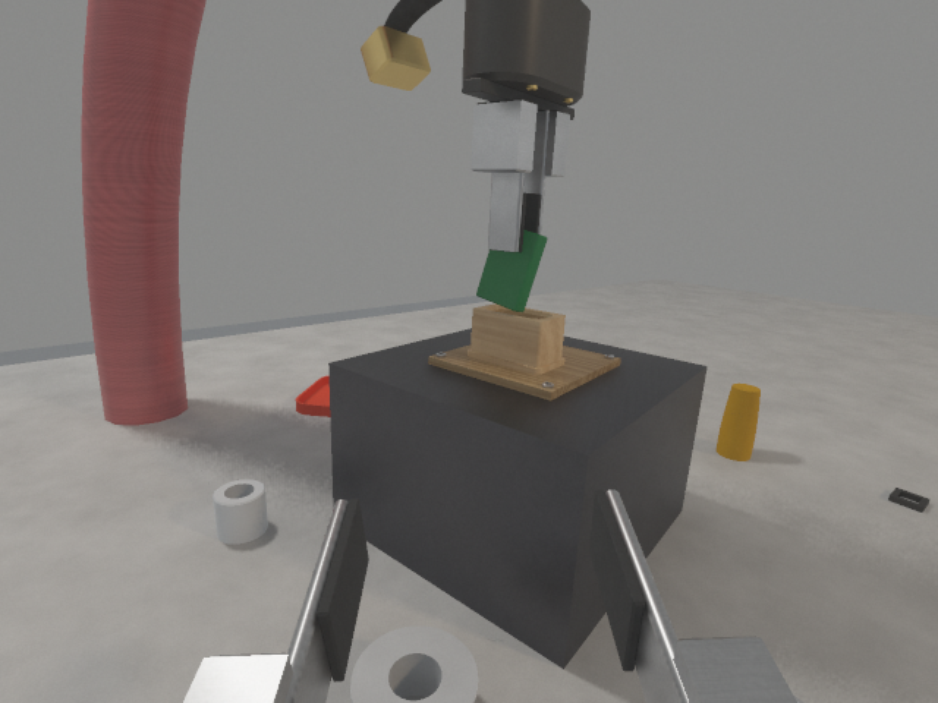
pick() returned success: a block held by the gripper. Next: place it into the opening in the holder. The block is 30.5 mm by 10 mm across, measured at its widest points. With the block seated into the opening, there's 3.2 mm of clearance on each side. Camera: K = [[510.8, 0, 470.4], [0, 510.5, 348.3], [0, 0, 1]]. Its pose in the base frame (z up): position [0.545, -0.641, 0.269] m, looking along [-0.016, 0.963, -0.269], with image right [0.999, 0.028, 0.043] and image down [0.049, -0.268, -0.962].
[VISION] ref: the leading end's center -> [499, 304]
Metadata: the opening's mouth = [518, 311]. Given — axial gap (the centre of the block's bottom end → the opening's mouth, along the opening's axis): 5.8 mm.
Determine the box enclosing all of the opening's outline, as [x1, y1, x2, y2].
[489, 306, 549, 318]
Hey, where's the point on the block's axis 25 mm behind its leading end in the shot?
[512, 261]
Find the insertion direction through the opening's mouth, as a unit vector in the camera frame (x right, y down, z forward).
[-0.04, 0.96, 0.27]
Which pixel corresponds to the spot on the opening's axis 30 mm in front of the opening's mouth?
[522, 261]
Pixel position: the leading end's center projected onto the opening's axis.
[519, 302]
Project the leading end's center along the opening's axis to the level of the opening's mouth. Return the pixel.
[498, 313]
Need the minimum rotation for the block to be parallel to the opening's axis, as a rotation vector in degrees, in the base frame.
[3, -14, 0]
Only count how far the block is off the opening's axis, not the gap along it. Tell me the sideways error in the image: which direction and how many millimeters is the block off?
Left, 11.5 mm
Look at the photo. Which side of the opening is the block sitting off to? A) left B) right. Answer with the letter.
A
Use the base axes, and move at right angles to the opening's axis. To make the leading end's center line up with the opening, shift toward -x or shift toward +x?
+x
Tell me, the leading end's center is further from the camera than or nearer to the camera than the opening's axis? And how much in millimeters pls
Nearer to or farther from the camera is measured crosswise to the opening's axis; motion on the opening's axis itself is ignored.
Hard to tell from this view: somewhere between 23.0 mm nearer and 4.0 mm nearer. A closer look or another angle would help.
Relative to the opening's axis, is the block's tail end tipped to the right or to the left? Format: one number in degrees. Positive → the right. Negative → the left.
14
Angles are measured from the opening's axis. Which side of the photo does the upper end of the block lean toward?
The right.
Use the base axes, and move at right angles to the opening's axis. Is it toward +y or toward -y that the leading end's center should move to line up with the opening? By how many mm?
Hard to tell from this view: somewhere between 2.0 mm +y and 20.0 mm +y. I'd look again from closer, or from another side.
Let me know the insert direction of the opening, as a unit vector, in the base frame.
[0.00, 0.00, -1.00]
